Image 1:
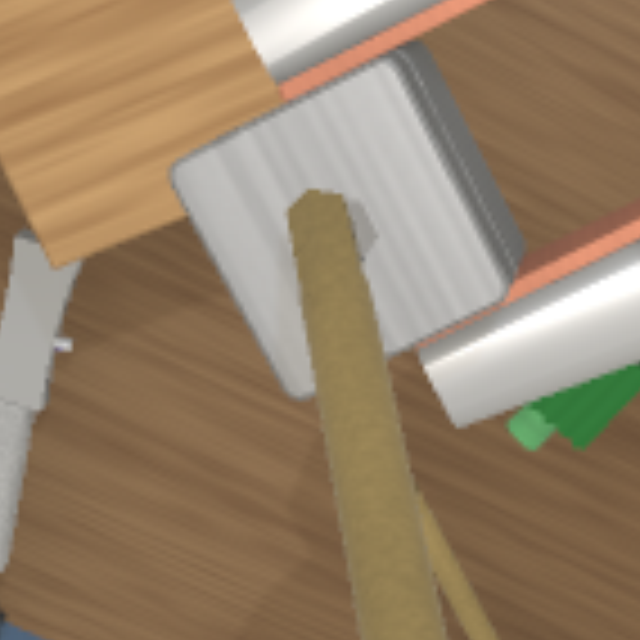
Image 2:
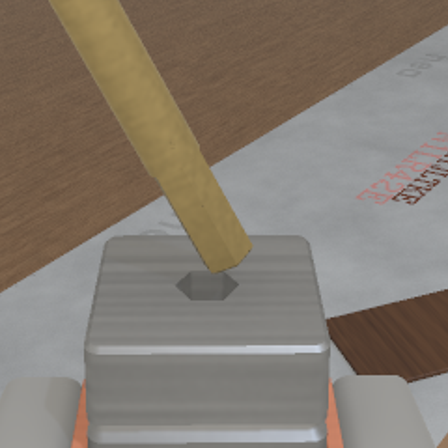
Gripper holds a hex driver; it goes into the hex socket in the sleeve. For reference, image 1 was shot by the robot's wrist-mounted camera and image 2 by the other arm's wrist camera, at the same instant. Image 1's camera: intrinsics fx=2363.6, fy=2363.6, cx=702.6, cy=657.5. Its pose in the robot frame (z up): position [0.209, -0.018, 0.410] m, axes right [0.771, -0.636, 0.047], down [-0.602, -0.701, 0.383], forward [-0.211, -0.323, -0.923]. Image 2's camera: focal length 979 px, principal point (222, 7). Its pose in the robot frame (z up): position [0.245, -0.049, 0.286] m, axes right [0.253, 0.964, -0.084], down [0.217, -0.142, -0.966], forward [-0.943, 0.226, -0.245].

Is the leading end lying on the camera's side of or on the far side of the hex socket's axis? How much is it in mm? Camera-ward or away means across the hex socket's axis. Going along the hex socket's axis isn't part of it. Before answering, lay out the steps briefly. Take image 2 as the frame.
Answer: Leading end at (229, 257), hex socket at (207, 285)
Gap along the axis ≈ 2.4 mm
Pushed straight in, it lands at (229, 283)
Its miss has a component of 1.7 px away from the camera
Scale that way ≈ 6.28 px/mm
Offset = 1.7 / 6.28 = 0.3 mm
Answer: far side, 0.3 mm

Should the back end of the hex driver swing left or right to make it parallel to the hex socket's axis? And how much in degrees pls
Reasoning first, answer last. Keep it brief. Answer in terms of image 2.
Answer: Leading end at (229, 257)
20 mm back along its center line: (115, 56)
If it were straight, that would be at (231, 28)
The difference has a component of 115.9 px left
At about 12.68 px/mm, that's 115.9 / 12.68 = 9.1 mm
Its back end leans asin(9.1 / 20) = 27° that way, so its leading end points right
Answer: right, 27°

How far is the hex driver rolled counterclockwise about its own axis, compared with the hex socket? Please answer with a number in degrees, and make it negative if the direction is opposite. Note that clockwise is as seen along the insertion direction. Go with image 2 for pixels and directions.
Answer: -11
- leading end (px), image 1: (319, 214)
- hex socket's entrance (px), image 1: (339, 233)
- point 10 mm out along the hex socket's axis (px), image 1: (320, 253)
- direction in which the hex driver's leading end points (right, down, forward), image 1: [-0.22, -0.66, 0.72]
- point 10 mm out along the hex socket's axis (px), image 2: (207, 175)
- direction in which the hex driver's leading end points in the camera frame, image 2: [0.45, 0.86, 0.24]
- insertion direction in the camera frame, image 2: [0.00, 0.97, 0.26]
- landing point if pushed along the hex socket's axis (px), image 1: (323, 210)

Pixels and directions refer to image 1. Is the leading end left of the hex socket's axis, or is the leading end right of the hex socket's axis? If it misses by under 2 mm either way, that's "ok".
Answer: ok

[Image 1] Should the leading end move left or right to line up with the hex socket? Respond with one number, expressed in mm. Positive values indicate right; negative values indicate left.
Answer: 1.0
